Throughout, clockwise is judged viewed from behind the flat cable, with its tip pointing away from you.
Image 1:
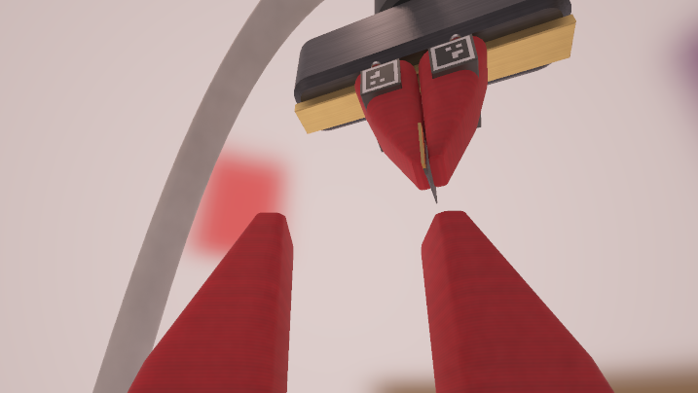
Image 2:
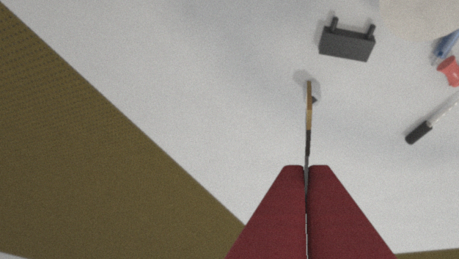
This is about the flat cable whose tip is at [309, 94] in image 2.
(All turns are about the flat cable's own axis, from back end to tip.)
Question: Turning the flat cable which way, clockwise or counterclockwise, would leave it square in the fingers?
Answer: clockwise
